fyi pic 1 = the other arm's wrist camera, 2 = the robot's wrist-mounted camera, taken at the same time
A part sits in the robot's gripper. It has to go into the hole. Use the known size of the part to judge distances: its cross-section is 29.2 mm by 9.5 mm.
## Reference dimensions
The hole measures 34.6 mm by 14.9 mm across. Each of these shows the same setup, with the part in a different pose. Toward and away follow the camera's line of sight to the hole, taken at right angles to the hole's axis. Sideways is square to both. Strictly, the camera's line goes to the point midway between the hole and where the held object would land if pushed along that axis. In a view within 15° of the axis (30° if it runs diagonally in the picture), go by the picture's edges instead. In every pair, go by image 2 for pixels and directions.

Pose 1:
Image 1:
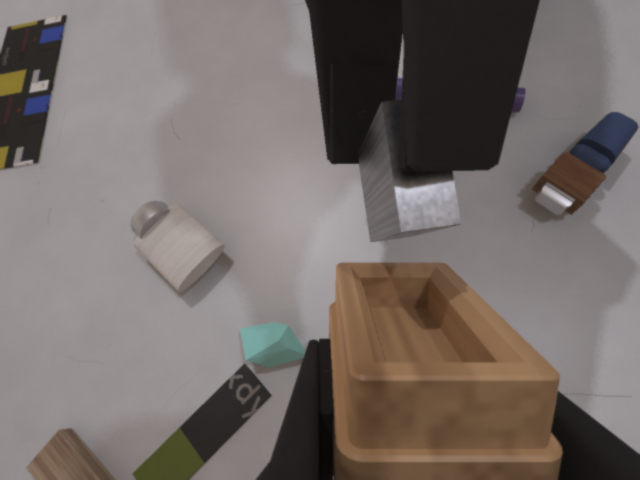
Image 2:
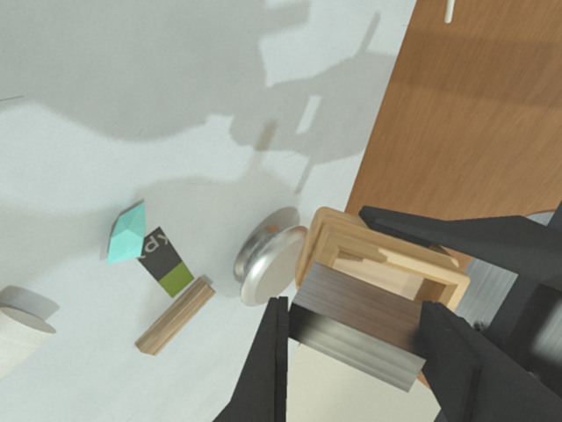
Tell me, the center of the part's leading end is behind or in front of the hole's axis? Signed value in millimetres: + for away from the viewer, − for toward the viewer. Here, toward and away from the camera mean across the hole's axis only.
-8.1

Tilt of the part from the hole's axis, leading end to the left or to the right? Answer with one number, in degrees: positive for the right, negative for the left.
17.6
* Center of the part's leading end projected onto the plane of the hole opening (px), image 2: [353, 280]

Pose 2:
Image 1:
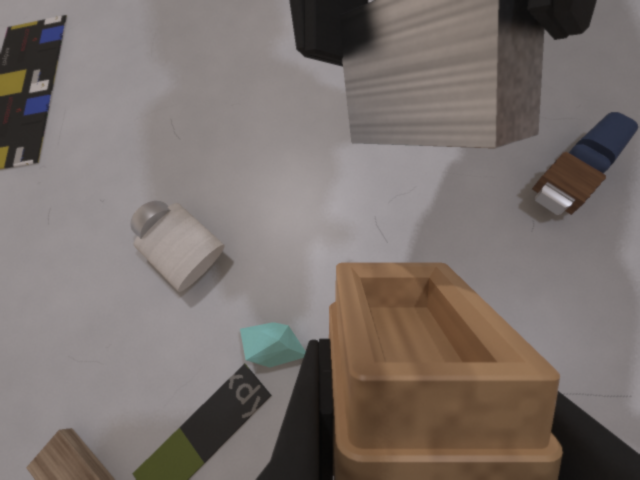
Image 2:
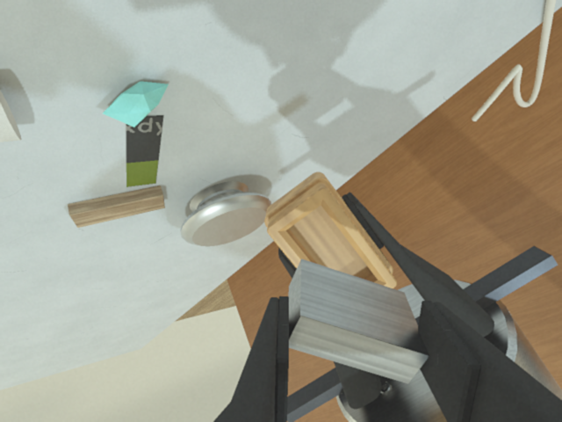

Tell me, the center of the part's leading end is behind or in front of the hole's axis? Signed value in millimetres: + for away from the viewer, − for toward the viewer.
-2.4

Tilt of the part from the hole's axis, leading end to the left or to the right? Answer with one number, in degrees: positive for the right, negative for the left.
5.4

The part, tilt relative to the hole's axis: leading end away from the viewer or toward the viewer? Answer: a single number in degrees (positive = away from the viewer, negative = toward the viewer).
-8.7
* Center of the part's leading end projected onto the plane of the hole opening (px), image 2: [333, 251]

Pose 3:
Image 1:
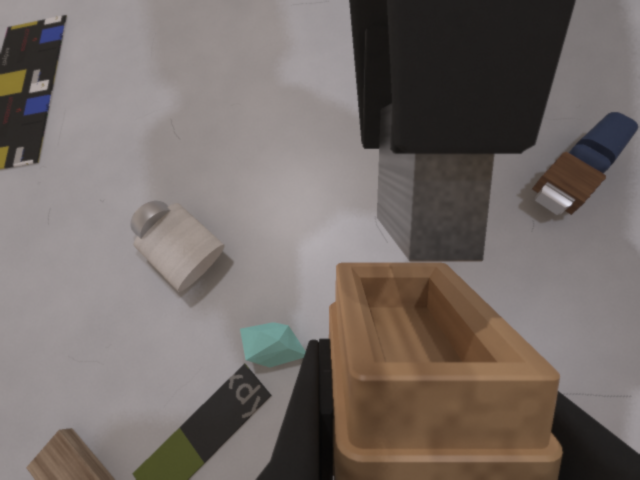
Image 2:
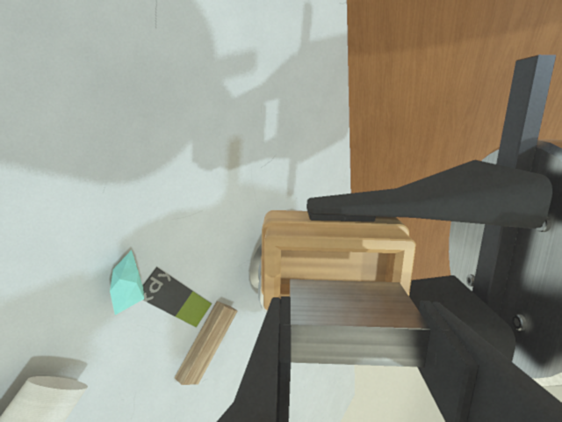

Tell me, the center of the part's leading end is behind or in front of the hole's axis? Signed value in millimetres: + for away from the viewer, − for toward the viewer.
0.0

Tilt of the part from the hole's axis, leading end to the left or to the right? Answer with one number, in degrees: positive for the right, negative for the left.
0.0

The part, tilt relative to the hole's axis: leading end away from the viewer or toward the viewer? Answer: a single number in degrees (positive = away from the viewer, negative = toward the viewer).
0.0
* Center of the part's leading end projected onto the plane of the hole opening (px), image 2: [337, 277]

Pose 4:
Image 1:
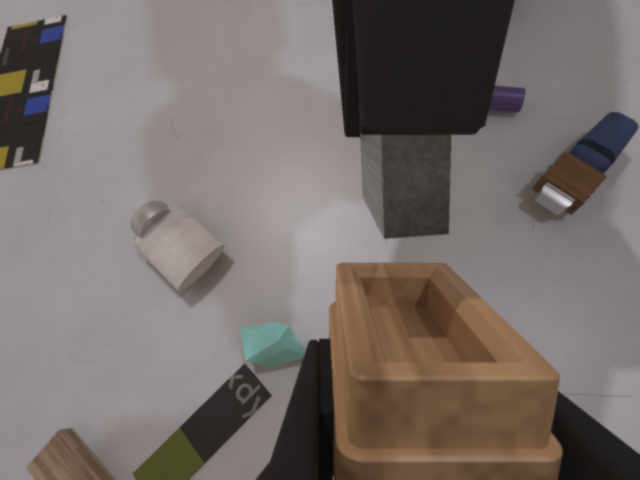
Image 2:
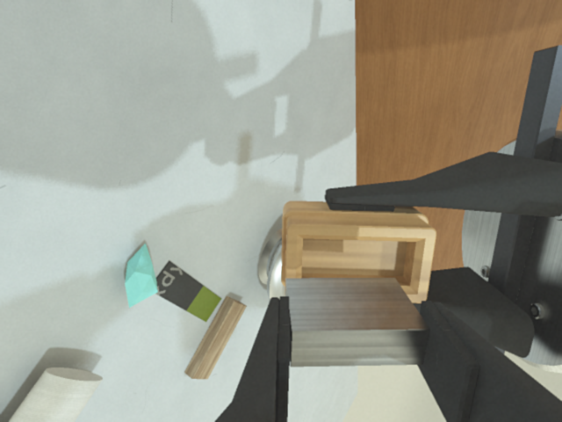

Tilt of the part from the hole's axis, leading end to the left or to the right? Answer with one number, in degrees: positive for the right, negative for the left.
-1.9

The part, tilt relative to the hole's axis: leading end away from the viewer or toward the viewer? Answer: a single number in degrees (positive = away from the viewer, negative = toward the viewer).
-5.6
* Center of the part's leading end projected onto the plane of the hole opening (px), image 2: [332, 270]
